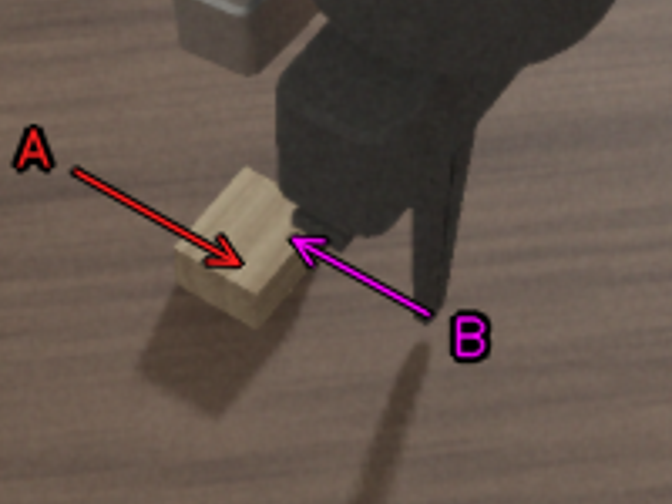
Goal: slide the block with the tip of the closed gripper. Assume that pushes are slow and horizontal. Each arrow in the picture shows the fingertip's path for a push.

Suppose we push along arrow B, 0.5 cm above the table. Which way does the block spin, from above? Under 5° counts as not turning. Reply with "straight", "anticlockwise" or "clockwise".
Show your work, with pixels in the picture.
The push goes from (428, 314) to (294, 239).
In the picture, it goes mostly left.
The center of mass is at (251, 247). Projected to the push's height, it's at (251, 254).
The push's line passes above the center of mass.
Pushing left, above the center of mass, turns it counterclockwise.
Answer: anticlockwise
